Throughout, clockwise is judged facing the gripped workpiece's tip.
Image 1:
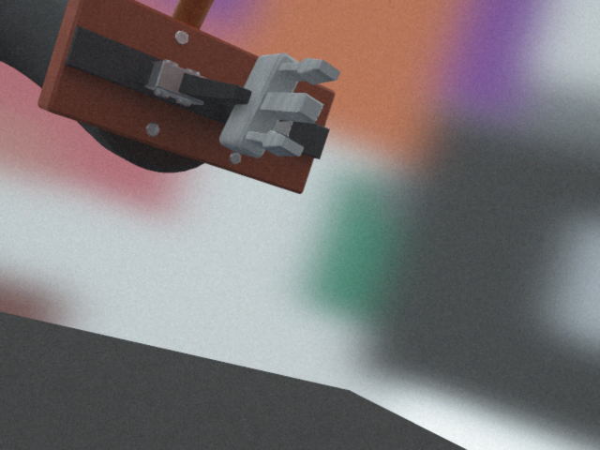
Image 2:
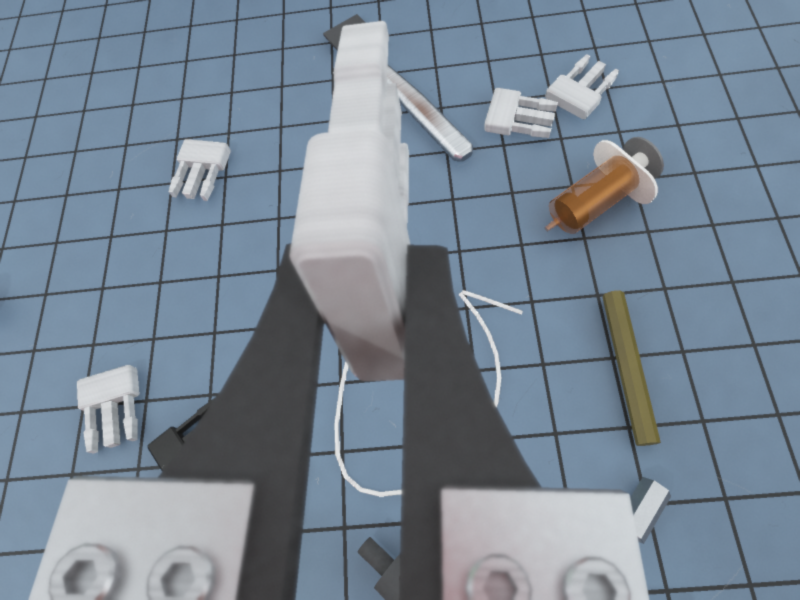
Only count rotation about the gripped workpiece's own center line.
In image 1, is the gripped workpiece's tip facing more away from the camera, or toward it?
toward

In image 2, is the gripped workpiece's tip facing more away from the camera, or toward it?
away

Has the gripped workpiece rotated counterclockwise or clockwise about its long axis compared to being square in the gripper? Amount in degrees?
clockwise, 9°

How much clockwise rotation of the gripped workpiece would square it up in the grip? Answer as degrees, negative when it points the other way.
-9
